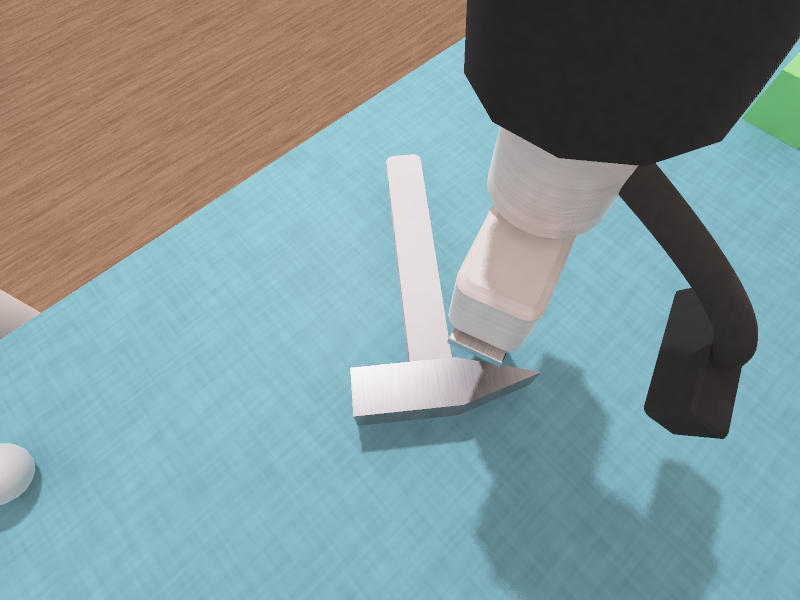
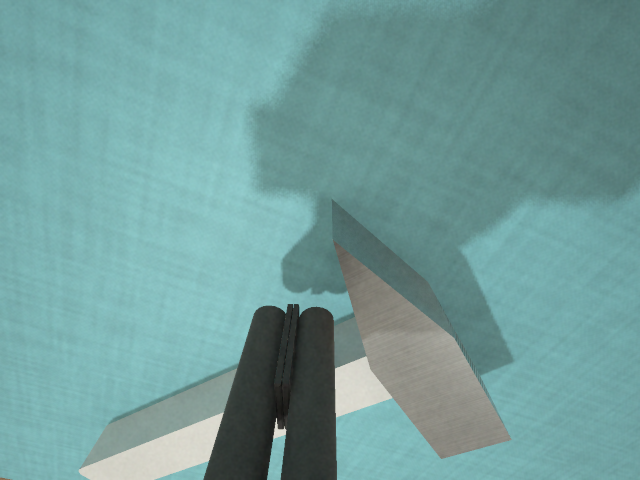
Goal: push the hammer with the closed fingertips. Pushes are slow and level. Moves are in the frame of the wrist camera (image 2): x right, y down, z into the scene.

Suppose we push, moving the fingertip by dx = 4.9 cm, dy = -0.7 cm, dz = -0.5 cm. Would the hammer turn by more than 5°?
Yes
